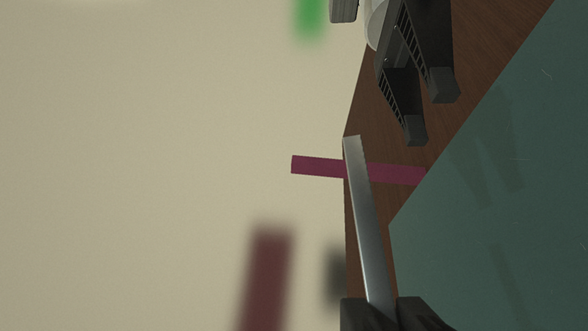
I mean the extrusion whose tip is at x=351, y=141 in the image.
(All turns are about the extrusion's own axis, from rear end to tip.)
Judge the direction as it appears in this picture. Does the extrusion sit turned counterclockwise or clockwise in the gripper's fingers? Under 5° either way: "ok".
counterclockwise
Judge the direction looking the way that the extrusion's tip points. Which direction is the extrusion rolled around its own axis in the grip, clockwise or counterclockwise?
counterclockwise
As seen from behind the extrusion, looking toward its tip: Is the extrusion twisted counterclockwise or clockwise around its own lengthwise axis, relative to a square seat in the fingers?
counterclockwise
